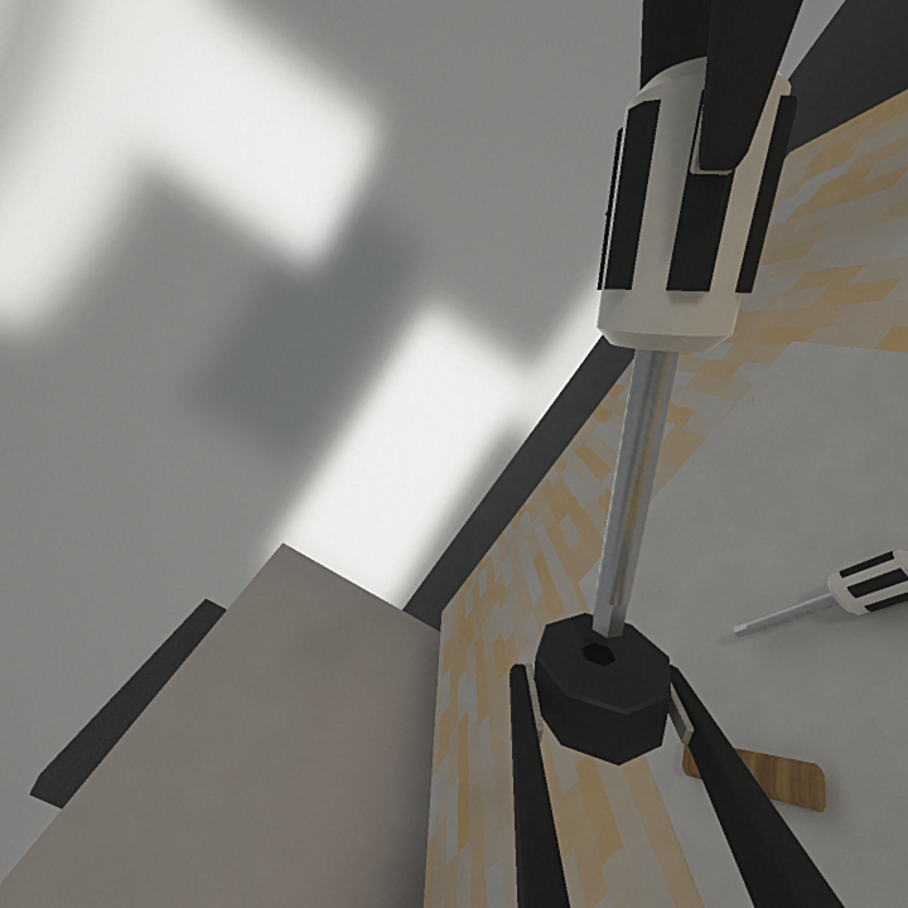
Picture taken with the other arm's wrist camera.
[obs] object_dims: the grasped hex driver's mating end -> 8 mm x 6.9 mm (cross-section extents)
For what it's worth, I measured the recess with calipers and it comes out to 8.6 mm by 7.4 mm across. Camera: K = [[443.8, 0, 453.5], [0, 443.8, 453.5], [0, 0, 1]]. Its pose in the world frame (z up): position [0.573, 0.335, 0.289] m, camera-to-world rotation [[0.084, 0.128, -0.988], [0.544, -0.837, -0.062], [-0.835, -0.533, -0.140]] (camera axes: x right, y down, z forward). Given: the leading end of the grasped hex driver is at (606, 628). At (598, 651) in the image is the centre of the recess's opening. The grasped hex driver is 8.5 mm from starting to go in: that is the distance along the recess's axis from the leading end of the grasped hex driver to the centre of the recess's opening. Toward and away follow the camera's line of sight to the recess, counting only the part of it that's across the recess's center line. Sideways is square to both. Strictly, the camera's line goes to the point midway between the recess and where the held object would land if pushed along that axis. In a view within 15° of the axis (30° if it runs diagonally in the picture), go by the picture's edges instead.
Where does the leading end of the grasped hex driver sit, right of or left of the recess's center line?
Right

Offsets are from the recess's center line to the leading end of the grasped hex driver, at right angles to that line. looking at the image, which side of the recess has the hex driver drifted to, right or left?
right

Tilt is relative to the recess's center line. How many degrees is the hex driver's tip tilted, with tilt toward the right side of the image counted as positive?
-2°

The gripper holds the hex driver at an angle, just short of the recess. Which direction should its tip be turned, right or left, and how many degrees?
Right, 2 degrees

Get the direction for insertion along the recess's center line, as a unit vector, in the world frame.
[-0.19, -0.81, -0.55]

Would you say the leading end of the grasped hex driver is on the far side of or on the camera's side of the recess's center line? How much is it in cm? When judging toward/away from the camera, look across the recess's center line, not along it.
0.14 cm to the camera's side

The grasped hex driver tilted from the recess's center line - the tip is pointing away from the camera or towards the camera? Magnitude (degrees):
1 degree away

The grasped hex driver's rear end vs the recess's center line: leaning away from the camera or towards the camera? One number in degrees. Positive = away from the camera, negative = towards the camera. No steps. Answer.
-1

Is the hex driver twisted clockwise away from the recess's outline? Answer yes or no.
Yes

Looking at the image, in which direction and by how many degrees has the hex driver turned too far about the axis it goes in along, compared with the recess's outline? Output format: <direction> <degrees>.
clockwise 17

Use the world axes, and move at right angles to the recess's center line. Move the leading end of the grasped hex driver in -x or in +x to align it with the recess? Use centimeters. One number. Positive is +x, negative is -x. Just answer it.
-0.17

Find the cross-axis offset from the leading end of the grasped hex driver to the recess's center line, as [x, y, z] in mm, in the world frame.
[-1.7, 0.1, 0.5]

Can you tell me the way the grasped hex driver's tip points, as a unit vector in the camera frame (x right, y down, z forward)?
[-0.03, 0.94, 0.35]

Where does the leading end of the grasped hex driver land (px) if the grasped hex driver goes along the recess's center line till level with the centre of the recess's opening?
(603, 656)

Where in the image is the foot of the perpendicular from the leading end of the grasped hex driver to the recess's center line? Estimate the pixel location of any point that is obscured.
(602, 623)
